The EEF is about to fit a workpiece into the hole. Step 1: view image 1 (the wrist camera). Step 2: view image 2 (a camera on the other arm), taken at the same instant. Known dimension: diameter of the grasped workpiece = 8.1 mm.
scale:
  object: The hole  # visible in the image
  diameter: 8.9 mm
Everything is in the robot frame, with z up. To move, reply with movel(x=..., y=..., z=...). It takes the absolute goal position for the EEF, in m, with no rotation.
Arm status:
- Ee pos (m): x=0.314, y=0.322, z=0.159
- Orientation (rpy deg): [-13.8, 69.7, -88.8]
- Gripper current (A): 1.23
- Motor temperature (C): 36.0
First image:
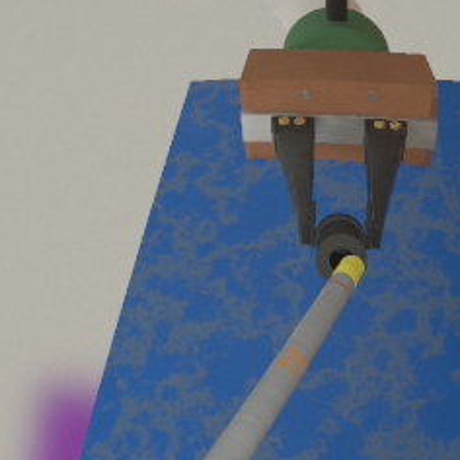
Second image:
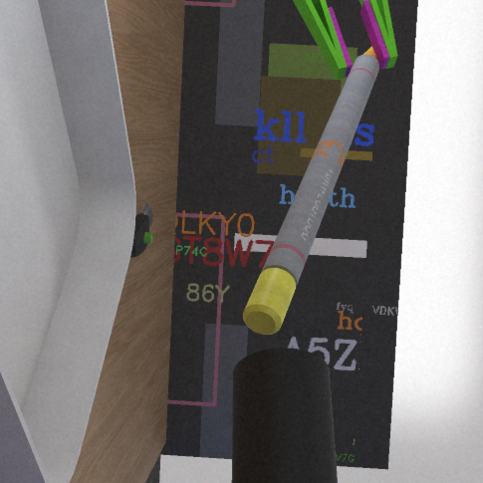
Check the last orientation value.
[-13.8, 69.7, -88.8]
